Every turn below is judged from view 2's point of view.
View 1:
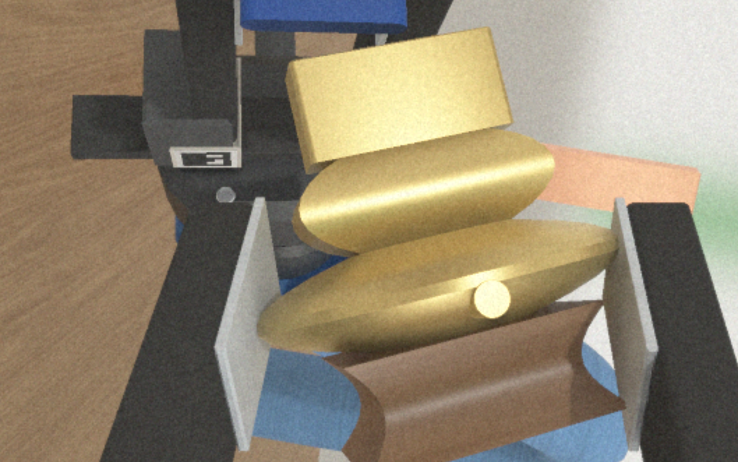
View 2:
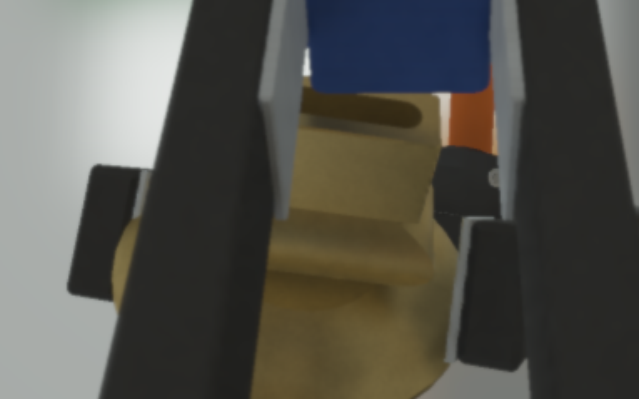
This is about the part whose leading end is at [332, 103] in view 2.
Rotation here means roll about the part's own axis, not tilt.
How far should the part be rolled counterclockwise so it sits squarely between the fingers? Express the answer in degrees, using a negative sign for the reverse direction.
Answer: -14
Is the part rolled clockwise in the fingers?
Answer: no
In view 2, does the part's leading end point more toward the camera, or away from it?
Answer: toward
